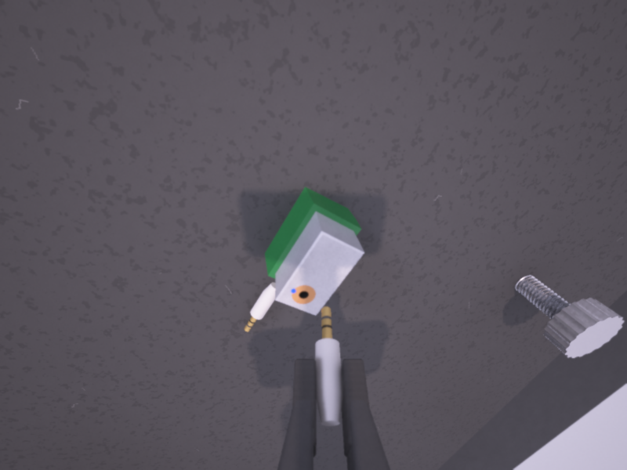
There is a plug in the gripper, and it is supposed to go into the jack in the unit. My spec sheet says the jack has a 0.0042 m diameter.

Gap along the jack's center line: 12 mm
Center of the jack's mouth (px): (303, 294)

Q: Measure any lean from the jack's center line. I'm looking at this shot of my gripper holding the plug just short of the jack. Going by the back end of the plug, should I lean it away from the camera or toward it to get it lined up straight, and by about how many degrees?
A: Toward the camera, 14°

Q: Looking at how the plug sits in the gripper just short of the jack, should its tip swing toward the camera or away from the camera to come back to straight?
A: Its tip should swing 14° away from the camera.
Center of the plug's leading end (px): (326, 308)

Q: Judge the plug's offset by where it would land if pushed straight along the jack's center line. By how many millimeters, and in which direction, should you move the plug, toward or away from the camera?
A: 2 mm away from the camera

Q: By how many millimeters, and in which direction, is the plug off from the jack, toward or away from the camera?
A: 2 mm toward the camera
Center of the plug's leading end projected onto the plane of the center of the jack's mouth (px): (321, 288)
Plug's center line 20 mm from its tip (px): (328, 361)
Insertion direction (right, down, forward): [-0.11, -0.47, 0.88]
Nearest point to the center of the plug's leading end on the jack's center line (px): (306, 314)

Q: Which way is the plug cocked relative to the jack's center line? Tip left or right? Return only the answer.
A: Right

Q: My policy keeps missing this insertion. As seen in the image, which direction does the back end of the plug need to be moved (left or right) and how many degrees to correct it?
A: Right, 8 degrees
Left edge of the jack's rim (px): (298, 295)
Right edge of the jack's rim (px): (308, 293)
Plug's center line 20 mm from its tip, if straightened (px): (335, 352)
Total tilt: 16°
